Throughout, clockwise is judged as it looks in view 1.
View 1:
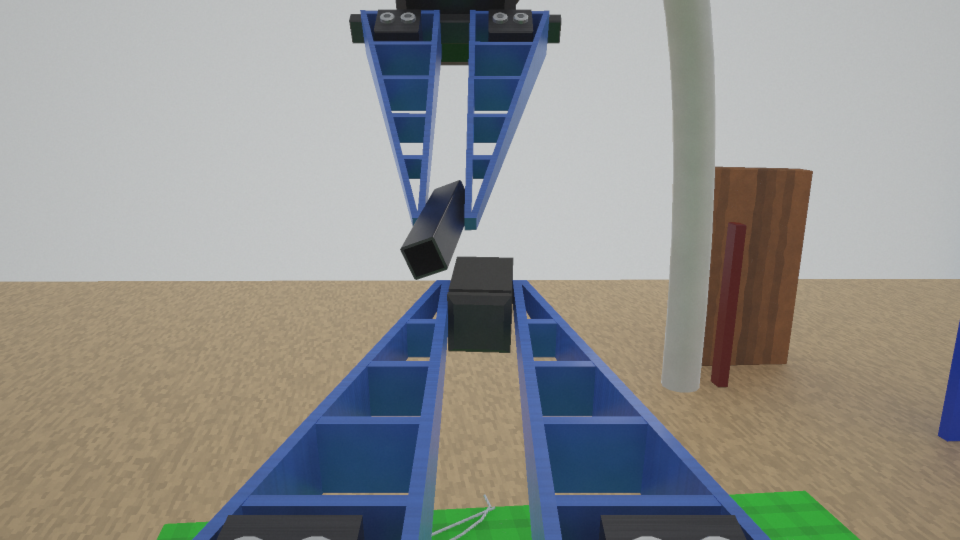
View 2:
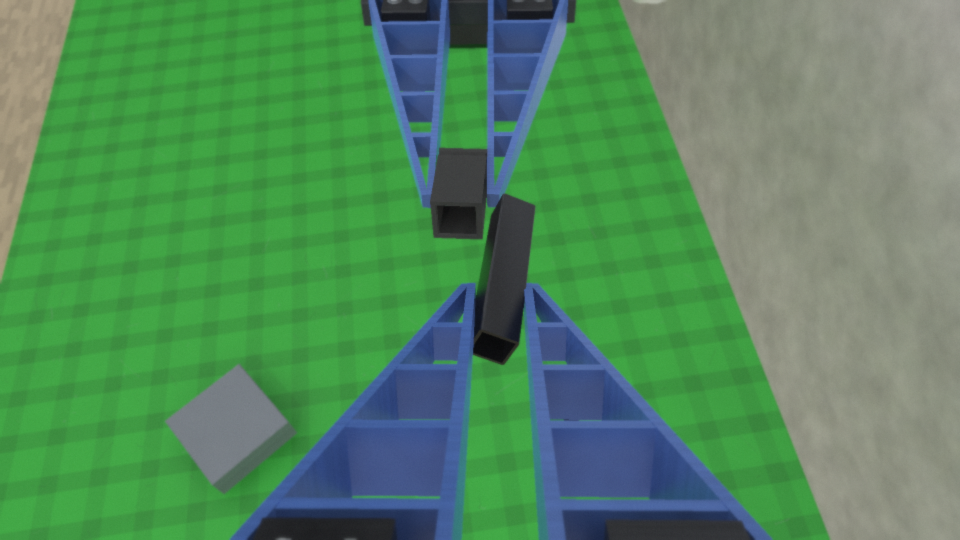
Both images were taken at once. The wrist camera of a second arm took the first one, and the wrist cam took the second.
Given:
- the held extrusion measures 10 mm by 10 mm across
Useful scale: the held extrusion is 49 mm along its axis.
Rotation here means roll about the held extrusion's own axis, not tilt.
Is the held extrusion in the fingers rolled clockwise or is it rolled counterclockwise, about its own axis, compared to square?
counterclockwise
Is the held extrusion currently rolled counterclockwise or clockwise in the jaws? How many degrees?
counterclockwise, 23°
